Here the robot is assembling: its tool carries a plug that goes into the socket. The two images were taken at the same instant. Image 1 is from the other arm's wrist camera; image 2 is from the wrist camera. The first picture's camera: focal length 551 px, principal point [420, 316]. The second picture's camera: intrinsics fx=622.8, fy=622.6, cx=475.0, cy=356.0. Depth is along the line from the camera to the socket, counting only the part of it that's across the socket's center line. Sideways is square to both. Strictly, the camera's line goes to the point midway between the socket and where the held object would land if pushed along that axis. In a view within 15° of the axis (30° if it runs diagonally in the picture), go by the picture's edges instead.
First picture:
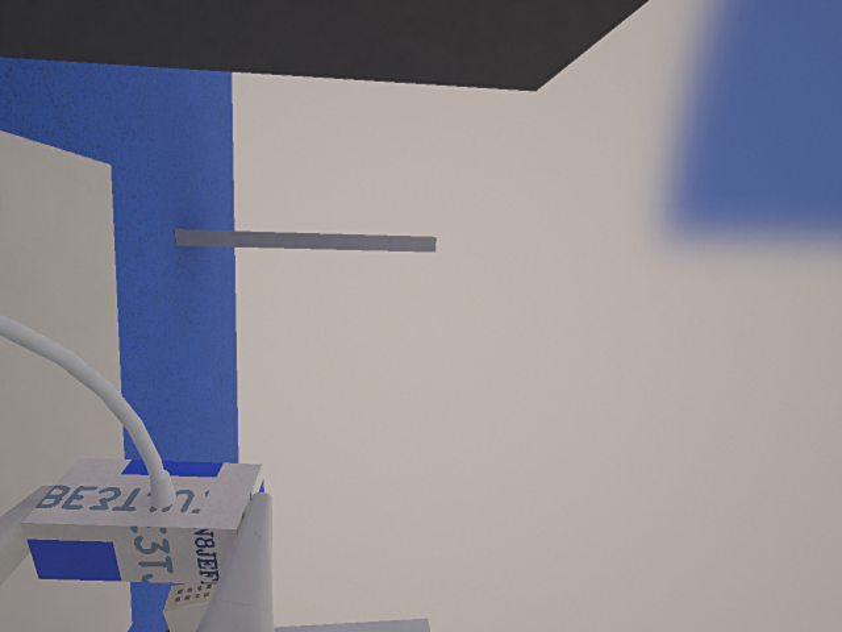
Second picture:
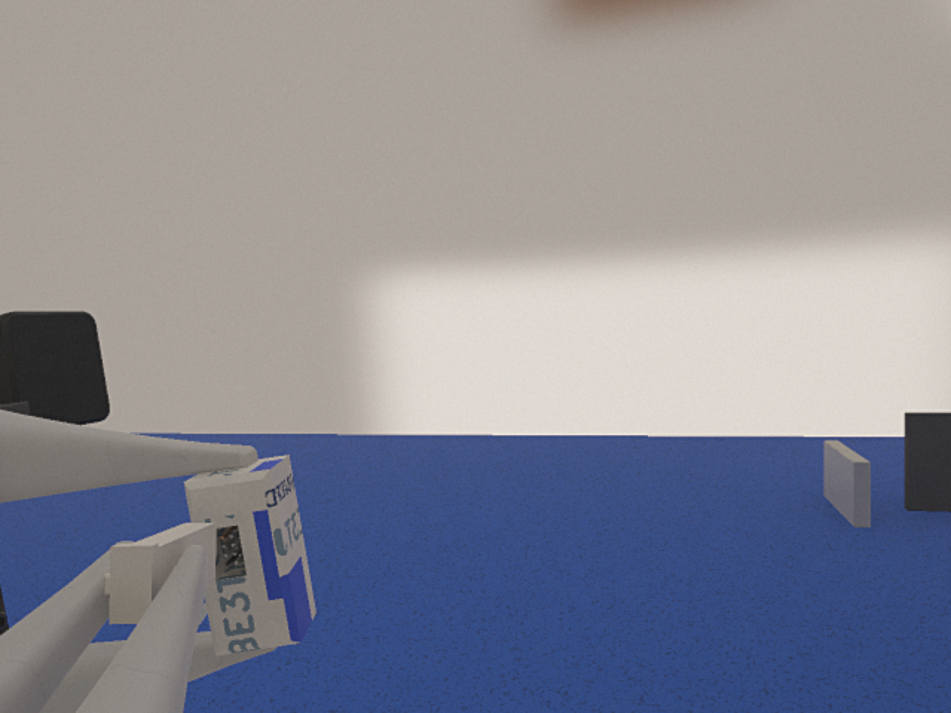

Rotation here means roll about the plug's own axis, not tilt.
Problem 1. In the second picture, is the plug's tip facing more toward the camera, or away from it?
Away
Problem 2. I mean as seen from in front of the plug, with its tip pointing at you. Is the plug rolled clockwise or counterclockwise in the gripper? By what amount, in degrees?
Clockwise, 5 degrees
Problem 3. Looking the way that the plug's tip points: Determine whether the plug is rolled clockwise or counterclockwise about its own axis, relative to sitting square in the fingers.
Counterclockwise
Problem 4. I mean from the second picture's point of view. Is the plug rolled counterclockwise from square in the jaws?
Yes
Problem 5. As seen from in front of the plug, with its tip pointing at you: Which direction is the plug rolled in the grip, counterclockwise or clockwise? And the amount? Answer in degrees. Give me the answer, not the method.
Clockwise, 5 degrees
